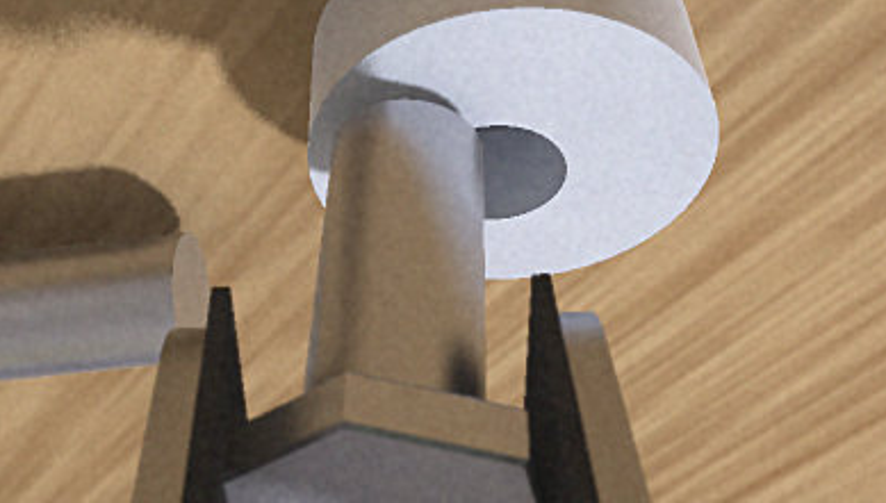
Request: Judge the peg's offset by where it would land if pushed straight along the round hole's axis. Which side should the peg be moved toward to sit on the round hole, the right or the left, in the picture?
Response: right

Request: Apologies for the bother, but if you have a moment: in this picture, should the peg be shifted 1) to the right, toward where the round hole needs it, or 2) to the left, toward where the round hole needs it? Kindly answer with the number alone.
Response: 1

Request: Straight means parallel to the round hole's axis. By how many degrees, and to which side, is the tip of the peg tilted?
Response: 4° to the right

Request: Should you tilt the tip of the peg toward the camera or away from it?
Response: toward

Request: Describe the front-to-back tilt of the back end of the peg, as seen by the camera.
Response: Leaning toward the camera

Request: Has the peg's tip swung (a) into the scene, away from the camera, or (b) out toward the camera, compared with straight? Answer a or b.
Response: a

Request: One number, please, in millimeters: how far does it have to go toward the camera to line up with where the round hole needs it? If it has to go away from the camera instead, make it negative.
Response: -7.8 mm
